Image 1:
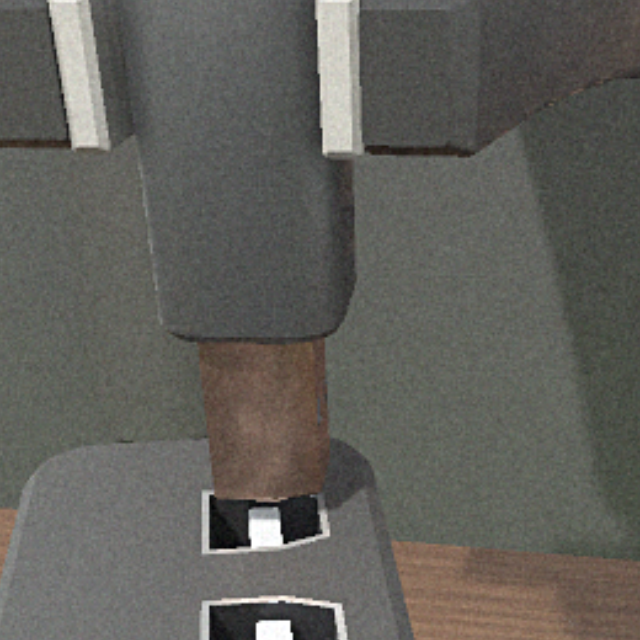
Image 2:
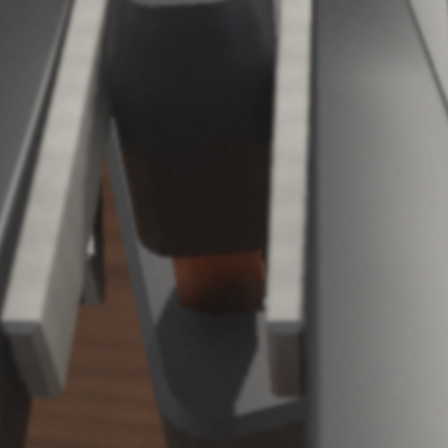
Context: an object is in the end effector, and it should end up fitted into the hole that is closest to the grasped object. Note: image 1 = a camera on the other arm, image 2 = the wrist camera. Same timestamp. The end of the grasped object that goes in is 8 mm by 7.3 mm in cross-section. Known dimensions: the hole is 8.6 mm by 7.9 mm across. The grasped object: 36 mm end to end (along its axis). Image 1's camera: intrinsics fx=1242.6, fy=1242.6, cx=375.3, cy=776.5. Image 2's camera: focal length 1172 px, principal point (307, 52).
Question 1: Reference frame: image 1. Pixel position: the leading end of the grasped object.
(275, 476)

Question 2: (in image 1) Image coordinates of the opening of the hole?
(264, 518)

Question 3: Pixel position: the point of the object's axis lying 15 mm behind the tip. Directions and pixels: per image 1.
(258, 261)

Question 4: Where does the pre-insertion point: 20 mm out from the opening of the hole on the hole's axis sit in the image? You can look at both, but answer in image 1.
(242, 222)

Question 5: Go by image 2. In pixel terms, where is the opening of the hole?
(229, 266)

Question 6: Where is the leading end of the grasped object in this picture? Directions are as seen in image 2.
(222, 277)

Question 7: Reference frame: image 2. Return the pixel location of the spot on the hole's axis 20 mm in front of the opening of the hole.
(209, 118)

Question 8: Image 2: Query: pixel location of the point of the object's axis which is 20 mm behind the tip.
(203, 123)

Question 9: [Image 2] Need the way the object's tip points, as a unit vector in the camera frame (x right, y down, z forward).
[0.02, 0.72, 0.70]

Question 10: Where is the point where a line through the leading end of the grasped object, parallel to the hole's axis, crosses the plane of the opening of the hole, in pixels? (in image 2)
(223, 290)

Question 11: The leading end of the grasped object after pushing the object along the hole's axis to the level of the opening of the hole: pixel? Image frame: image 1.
(277, 502)

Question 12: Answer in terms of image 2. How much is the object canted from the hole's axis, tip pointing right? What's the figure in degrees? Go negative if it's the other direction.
-1

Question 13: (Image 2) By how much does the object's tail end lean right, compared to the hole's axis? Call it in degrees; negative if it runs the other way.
1

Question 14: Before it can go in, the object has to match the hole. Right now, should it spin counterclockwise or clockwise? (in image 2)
counterclockwise

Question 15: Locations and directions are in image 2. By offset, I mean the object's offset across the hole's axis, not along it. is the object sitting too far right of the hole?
no

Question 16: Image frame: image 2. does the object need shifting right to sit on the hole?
yes

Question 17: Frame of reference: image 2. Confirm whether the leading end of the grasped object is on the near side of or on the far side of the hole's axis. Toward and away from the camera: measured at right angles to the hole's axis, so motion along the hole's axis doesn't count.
Near side

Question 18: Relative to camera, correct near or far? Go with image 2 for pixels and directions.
Far
